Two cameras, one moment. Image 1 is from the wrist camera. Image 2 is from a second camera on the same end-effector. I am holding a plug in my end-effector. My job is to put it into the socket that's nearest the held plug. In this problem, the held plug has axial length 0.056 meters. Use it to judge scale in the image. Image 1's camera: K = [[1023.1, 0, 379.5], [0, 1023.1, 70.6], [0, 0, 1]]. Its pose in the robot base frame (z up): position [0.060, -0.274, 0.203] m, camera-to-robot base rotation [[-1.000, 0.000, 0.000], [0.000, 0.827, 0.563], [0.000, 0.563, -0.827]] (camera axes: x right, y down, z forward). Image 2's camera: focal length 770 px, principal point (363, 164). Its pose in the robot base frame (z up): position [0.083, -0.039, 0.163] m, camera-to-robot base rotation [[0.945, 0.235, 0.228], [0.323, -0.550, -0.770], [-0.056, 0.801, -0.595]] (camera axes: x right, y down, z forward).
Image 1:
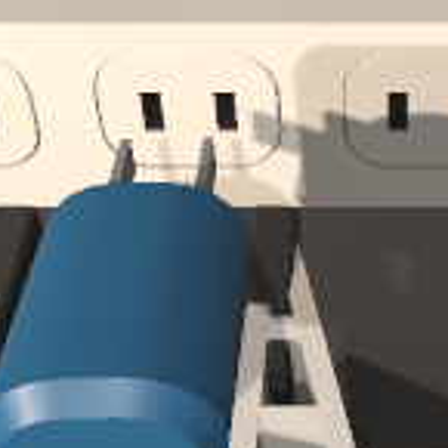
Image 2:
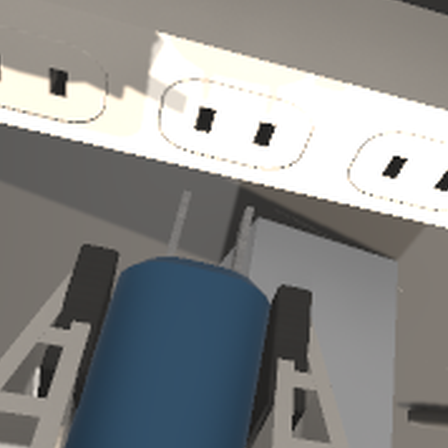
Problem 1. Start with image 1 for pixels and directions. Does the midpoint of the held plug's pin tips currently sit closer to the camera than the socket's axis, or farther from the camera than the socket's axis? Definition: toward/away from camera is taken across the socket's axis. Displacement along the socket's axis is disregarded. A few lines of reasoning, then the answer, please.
Image 1: tip at (169, 152), socket at (189, 112)
Image 2: tip at (217, 205), socket at (234, 127)
Let g be the gap along the axis, d the offset away from image 1's camera, and s the offset to the right in image 1
s ≈ -1.4 mm
In image 1 it looks 6.9 mm out along the axis: 0.61 g + 0.79 d = 6.9
In image 2 it looks 16.3 mm out along the axis: 0.79 g - 0.57 d - 0.23 s = 16.3
Solving: g = 17.0 mm, d = -4.4 mm
Answer: Closer

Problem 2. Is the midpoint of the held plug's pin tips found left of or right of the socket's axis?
Left
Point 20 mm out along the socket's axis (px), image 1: (169, 188)
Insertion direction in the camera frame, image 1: [0.00, -0.56, 0.83]
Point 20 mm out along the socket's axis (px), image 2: (218, 206)
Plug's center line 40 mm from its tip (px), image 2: (169, 398)
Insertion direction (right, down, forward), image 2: [0.06, -0.80, 0.60]
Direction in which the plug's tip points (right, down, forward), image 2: [0.09, -0.79, 0.60]
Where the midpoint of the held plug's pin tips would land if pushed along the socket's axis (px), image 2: (230, 140)
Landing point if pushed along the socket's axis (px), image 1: (186, 90)
